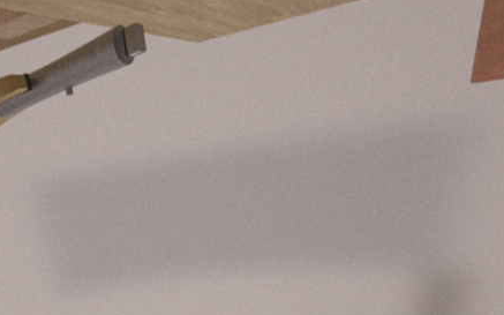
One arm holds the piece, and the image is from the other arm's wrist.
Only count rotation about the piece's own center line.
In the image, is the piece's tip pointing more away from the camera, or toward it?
Toward
